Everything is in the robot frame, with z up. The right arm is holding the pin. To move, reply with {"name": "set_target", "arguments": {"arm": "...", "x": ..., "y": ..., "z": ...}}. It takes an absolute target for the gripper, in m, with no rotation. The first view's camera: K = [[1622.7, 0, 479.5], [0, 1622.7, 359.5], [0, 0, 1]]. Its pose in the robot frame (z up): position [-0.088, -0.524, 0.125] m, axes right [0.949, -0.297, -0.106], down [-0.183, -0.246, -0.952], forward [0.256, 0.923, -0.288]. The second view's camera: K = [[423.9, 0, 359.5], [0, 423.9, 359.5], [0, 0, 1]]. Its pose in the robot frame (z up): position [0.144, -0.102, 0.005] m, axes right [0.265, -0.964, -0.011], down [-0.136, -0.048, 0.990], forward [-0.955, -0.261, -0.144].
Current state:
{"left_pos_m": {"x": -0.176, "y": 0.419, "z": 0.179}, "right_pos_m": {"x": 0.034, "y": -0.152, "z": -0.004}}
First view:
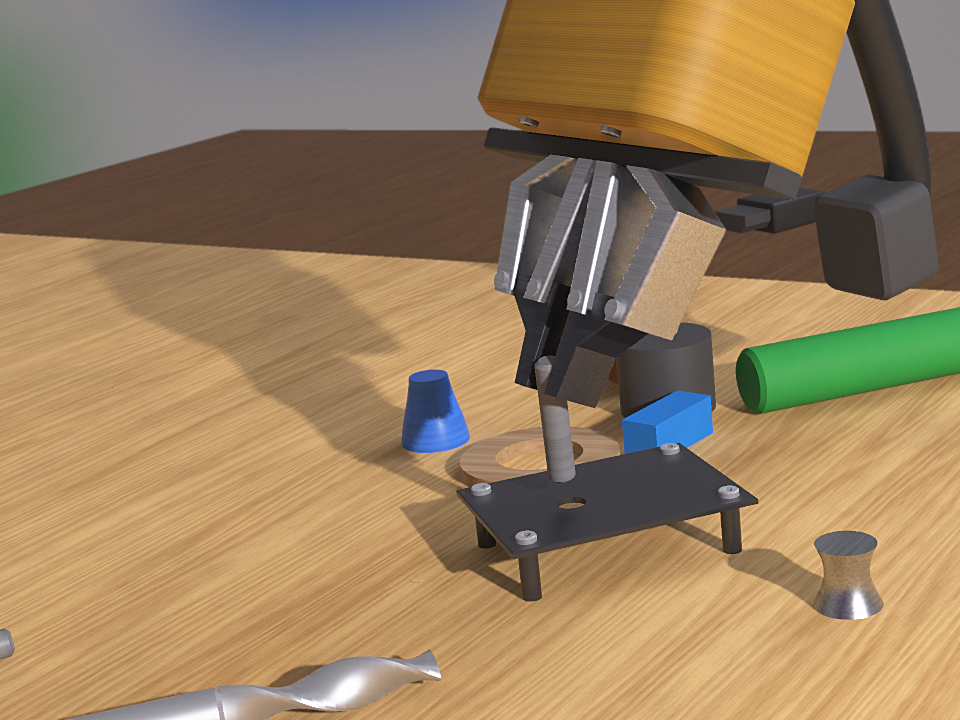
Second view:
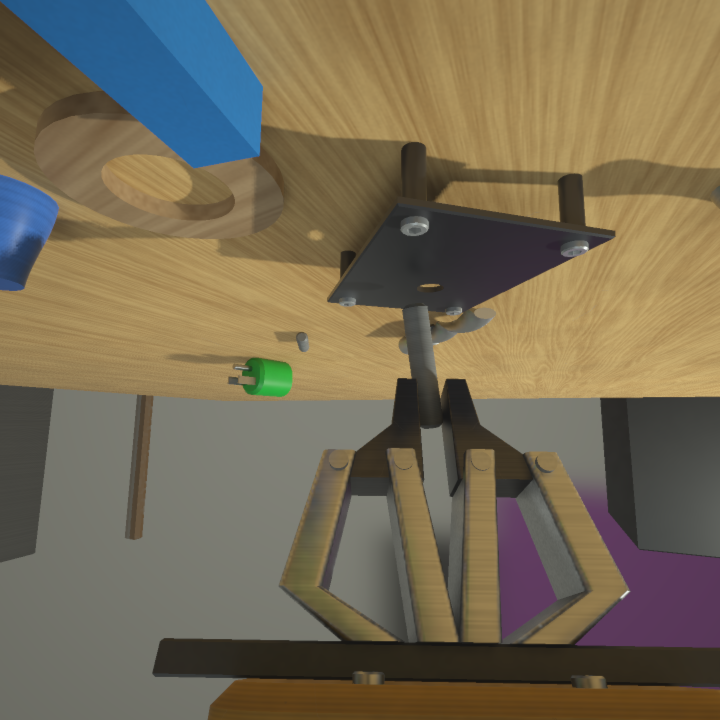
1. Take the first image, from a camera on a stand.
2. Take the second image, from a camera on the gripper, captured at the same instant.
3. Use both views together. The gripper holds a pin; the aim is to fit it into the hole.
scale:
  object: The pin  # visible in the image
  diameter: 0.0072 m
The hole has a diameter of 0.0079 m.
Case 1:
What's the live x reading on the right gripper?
0.034

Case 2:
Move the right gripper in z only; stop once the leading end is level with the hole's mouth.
{"name": "set_target", "arguments": {"arm": "right", "x": 0.034, "y": -0.152, "z": -0.009}}
